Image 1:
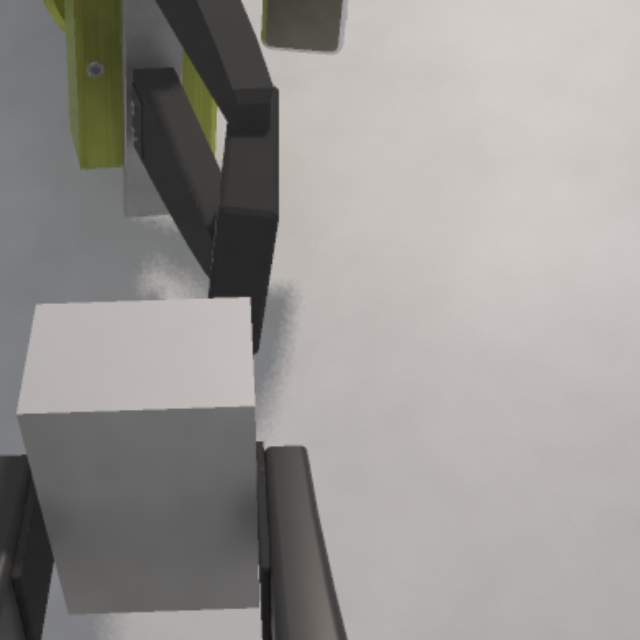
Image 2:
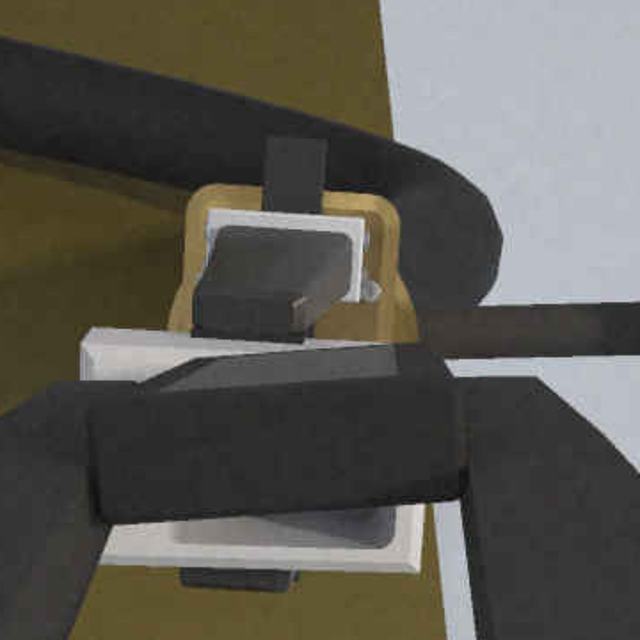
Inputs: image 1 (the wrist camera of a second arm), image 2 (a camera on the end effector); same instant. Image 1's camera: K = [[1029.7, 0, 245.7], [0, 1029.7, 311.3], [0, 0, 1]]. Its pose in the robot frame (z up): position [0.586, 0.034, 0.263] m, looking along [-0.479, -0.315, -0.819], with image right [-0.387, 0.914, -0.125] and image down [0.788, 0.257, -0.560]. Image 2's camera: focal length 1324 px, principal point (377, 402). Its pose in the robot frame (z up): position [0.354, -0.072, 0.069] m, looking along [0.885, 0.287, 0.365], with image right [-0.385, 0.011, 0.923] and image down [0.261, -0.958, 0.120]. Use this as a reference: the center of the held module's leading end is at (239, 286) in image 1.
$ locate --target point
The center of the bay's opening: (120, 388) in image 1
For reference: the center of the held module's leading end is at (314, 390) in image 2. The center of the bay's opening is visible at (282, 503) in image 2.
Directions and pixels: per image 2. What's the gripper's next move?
Swing the held module's tail end 8° to the right and 4° toward the bottom of the picture, pivoting on its tip. Twist it 8° clockwise, as seen from its tail end. Move the held module 3 mm to the left and 19 mm toward the bottom of the picture. Then push it straight in.
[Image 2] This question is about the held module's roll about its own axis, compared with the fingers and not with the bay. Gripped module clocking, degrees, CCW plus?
+3°
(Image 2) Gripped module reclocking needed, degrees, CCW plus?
-3°
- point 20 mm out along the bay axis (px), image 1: (128, 303)
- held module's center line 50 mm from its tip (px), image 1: (247, 157)
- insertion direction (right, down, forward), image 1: [0.03, 0.68, -0.73]
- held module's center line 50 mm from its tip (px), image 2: (281, 444)
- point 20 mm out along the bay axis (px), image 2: (292, 541)
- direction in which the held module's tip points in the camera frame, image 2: [0.01, -0.10, 1.00]
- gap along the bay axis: 22 mm
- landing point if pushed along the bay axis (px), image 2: (299, 367)
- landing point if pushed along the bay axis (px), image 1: (242, 378)
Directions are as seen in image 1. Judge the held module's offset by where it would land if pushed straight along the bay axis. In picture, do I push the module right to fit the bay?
No
